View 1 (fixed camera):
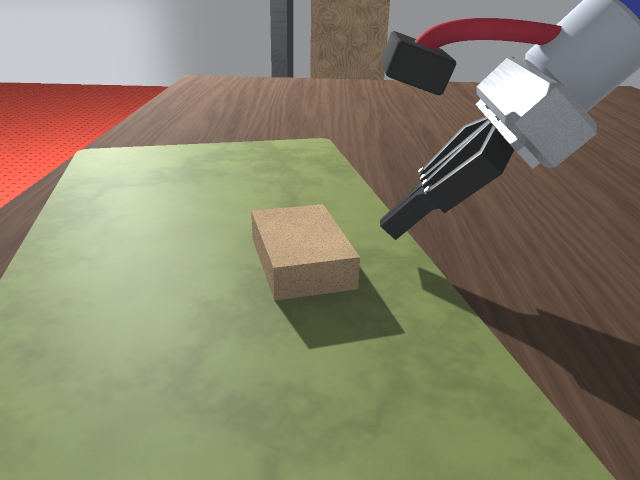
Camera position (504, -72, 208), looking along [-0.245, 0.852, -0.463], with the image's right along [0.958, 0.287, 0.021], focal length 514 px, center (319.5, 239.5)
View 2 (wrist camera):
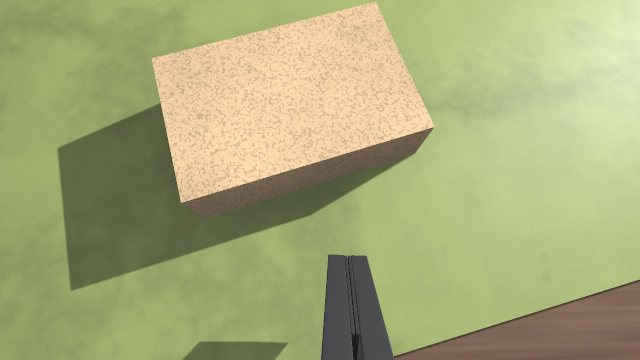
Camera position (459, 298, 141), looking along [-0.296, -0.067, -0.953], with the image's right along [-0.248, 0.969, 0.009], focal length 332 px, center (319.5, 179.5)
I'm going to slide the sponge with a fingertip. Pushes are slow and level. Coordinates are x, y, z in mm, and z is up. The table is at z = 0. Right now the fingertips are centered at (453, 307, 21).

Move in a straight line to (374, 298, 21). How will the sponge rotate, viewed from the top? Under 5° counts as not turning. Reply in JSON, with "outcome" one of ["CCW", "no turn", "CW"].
{"outcome": "CCW"}
